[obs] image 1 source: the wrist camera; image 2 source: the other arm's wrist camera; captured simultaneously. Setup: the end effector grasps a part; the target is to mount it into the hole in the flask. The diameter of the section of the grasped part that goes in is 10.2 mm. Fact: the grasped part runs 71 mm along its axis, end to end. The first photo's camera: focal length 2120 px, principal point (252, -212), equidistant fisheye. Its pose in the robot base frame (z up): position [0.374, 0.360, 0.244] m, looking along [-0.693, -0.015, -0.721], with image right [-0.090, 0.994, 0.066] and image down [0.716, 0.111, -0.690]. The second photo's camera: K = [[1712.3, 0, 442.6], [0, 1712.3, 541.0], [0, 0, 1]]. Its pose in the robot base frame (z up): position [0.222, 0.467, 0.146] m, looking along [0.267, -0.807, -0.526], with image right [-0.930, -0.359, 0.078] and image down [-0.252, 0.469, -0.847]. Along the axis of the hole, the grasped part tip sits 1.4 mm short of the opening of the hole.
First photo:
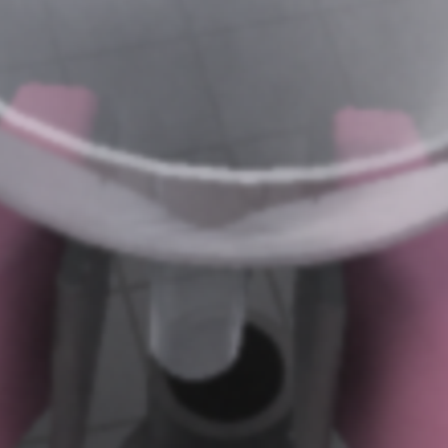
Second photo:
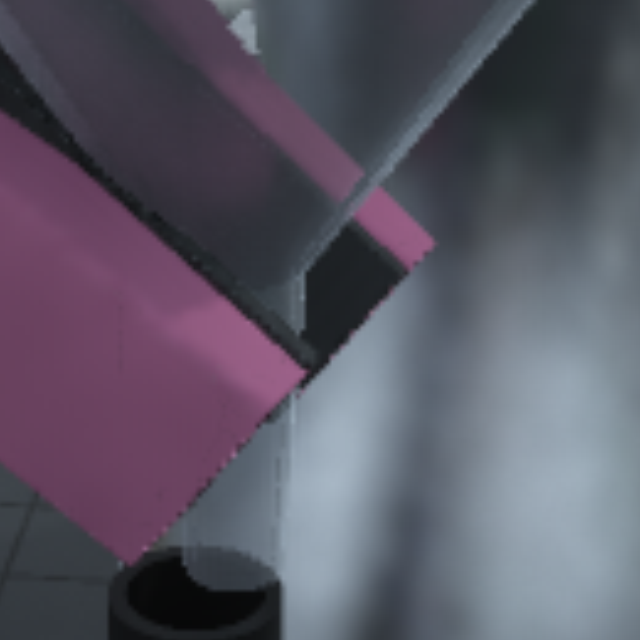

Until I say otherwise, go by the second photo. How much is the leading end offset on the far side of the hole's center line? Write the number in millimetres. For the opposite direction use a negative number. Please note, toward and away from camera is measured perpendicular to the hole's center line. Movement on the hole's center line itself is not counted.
2
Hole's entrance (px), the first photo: (225, 369)
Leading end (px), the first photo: (194, 341)
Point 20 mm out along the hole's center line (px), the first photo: (238, 261)
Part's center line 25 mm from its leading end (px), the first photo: (207, 200)
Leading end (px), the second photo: (234, 565)
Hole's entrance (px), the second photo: (196, 591)
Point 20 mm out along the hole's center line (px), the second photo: (196, 376)
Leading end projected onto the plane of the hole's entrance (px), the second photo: (234, 578)
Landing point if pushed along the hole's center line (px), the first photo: (193, 348)
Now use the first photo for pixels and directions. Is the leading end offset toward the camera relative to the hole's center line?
No
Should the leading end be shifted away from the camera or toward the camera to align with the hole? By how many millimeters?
Toward, 2 mm
